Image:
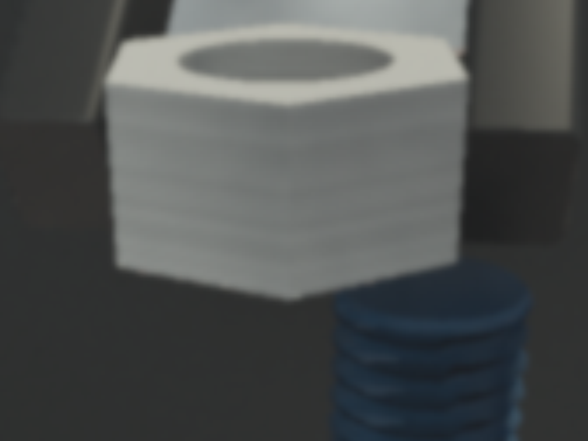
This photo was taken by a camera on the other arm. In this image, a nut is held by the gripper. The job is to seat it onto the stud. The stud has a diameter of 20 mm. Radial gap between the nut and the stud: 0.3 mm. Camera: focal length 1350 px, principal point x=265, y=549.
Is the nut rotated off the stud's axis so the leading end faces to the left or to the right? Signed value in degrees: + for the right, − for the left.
1
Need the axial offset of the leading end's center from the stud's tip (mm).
3
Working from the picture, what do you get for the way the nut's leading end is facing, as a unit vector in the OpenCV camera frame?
[0.01, 0.86, 0.51]
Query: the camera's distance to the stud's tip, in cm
13.6 cm
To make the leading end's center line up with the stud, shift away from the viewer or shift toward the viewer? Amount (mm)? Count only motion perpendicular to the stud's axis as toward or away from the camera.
5 mm toward
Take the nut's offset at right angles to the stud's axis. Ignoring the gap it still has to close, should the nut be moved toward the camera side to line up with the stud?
Yes
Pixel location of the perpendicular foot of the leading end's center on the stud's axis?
x=434, y=255
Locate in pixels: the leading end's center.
x=285, y=235
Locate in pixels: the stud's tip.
x=432, y=285
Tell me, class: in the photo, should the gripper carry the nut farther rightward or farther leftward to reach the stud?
It should carry it farther rightward.
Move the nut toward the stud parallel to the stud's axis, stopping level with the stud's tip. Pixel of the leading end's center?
x=285, y=264
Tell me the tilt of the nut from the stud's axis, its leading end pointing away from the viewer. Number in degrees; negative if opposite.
-1
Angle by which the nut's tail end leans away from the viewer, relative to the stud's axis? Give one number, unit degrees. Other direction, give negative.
1
